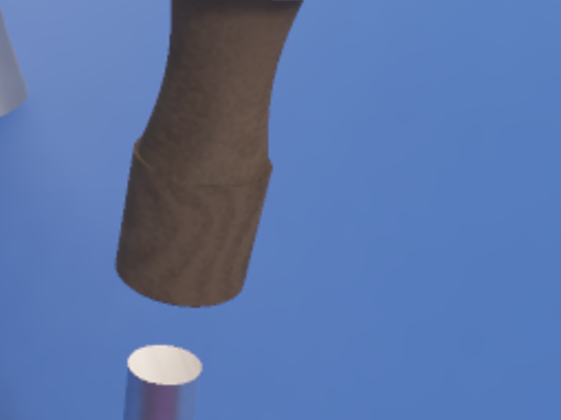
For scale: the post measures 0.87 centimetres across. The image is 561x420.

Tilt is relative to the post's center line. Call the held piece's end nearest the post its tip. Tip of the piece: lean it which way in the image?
Right
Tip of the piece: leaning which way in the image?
Left
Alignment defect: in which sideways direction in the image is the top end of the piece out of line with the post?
Right
